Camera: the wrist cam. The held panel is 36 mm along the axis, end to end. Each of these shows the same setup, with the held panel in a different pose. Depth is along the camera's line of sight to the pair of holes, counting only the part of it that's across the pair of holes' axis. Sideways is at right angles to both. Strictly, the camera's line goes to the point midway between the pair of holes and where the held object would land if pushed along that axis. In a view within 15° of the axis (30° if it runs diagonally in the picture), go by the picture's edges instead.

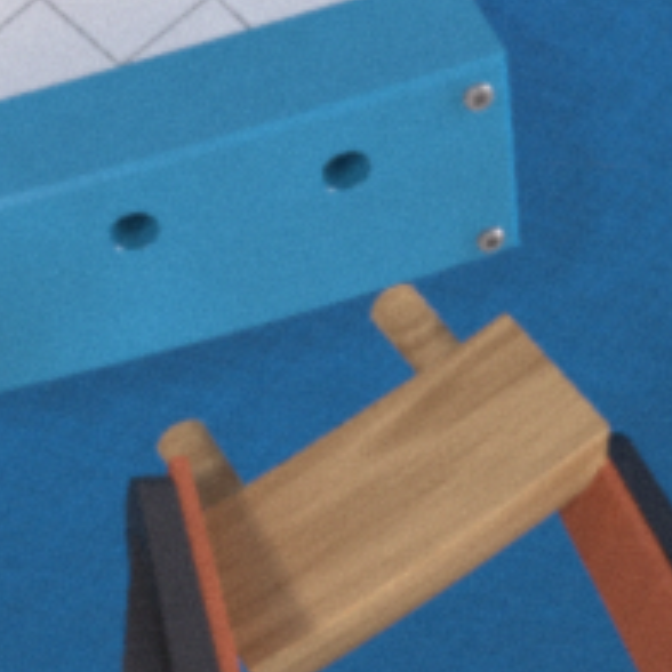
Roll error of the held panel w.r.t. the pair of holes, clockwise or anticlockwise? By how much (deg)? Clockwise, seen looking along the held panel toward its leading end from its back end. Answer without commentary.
4° anticlockwise

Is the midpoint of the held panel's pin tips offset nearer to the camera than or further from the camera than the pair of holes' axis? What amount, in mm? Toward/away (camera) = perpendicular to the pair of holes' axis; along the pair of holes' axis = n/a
0.0 mm

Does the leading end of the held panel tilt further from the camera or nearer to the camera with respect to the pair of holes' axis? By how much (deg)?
9° nearer

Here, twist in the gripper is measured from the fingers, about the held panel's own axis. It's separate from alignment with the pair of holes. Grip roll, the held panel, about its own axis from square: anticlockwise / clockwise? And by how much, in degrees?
23° anticlockwise

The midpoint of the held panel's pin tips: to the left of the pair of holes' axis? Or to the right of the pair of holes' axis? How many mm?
0.4 mm left

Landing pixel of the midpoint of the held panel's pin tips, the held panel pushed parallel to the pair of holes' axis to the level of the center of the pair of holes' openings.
(238, 203)

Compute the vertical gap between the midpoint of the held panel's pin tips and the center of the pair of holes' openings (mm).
33.4

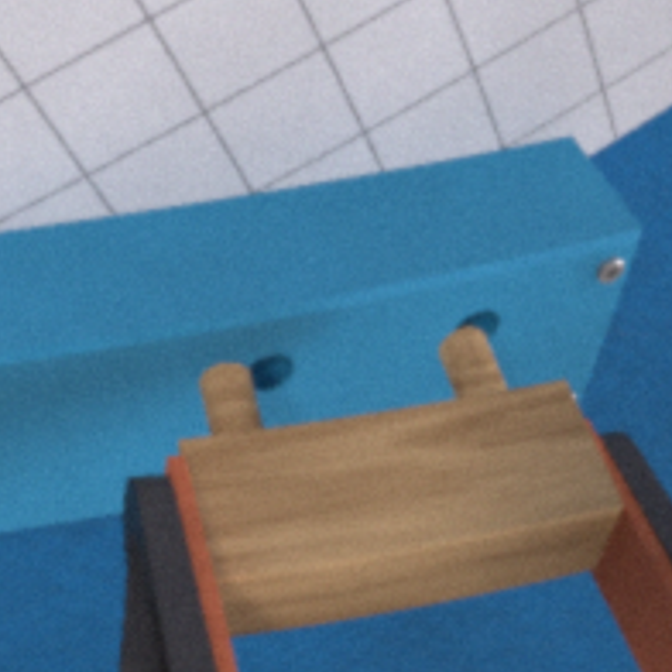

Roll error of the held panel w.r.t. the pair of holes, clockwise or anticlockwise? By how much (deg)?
2° anticlockwise

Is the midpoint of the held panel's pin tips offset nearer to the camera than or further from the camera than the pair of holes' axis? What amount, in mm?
13.9 mm nearer

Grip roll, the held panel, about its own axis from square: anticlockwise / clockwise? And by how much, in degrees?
6° anticlockwise

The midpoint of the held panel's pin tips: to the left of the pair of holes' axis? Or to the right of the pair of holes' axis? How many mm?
4.3 mm left

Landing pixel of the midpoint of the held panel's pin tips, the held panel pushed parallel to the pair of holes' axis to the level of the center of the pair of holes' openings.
(322, 314)

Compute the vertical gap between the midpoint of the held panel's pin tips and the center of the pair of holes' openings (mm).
9.0

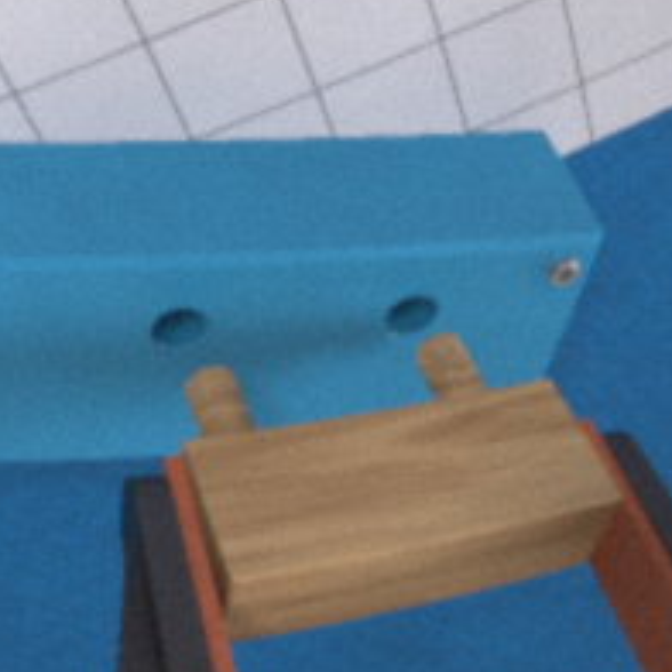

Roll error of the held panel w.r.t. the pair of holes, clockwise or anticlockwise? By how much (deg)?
0°

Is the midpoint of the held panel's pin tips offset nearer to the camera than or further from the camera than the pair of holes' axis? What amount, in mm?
2.6 mm further

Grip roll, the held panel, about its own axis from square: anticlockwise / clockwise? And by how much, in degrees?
0°

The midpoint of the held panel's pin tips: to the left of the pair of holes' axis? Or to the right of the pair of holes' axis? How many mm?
1.8 mm right

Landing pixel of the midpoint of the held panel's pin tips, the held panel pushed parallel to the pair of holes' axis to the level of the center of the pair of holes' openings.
(314, 331)

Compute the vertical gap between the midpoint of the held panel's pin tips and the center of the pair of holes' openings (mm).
6.5

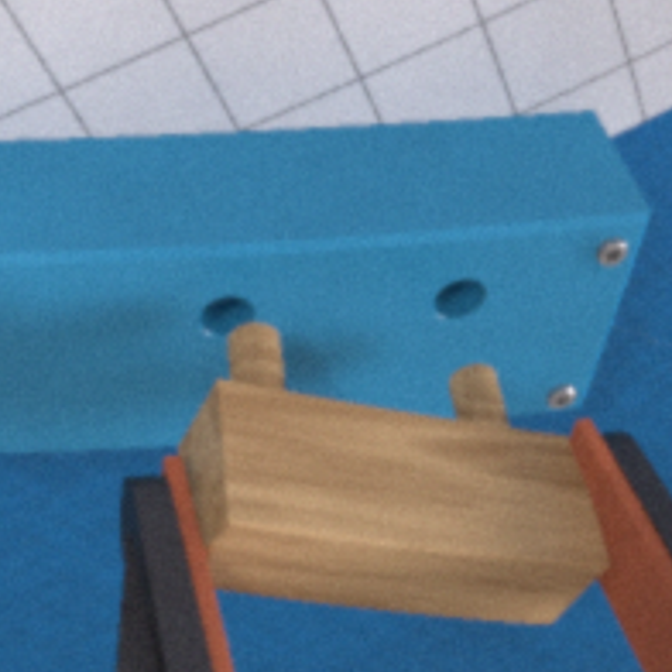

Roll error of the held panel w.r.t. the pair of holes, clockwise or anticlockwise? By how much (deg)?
17° clockwise

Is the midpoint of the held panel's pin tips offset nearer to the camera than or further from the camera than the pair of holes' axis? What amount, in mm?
2.4 mm further

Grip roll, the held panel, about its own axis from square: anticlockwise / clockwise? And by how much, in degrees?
12° clockwise

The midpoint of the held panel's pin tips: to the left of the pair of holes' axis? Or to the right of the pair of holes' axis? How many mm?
0.9 mm right

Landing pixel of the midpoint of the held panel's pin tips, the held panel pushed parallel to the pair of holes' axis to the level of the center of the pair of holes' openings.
(354, 318)

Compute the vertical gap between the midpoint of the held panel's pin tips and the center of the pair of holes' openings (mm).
7.7
